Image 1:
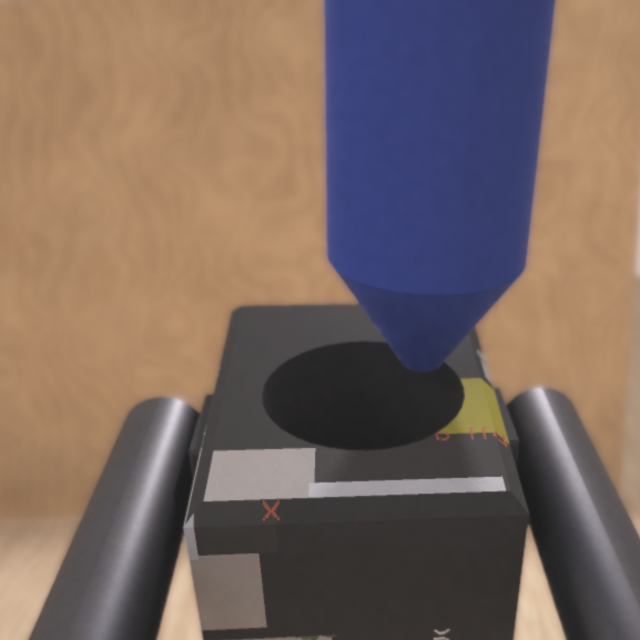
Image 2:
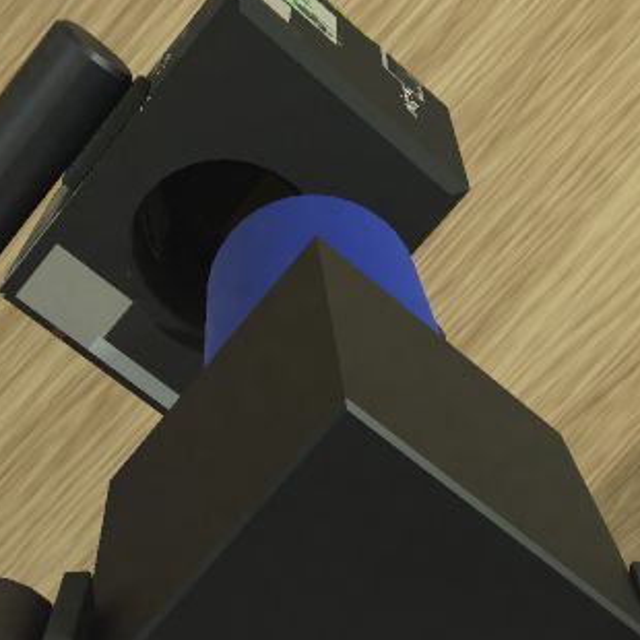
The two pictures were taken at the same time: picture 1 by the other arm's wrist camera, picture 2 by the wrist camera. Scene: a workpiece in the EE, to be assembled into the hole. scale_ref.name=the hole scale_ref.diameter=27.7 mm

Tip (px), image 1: (421, 362)
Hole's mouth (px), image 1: (364, 390)
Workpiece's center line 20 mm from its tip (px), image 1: (428, 228)
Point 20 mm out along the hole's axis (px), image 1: (362, 255)
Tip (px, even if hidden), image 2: (309, 266)
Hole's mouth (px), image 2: (229, 261)
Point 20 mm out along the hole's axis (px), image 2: (219, 309)
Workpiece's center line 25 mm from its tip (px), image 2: (317, 321)
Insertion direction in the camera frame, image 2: [-0.09, -0.47, 0.88]
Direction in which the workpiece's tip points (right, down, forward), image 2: [-0.15, -0.44, 0.88]
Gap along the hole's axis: 0 mm
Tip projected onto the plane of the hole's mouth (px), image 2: (309, 265)
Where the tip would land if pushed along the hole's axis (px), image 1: (421, 364)
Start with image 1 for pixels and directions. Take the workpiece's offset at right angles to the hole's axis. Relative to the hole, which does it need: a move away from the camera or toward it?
toward
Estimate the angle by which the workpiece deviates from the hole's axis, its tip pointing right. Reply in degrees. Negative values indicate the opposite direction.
-1
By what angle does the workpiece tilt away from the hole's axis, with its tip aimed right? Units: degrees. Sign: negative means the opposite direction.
-1
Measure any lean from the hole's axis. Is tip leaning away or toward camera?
toward
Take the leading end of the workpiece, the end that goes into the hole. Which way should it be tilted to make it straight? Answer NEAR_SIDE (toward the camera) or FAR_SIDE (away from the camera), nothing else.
FAR_SIDE
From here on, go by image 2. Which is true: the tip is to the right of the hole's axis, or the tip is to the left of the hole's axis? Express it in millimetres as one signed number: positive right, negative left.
11
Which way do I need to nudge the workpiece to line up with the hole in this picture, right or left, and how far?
Left, 11 mm
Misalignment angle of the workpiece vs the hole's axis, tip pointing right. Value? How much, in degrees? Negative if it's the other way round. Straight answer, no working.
-3
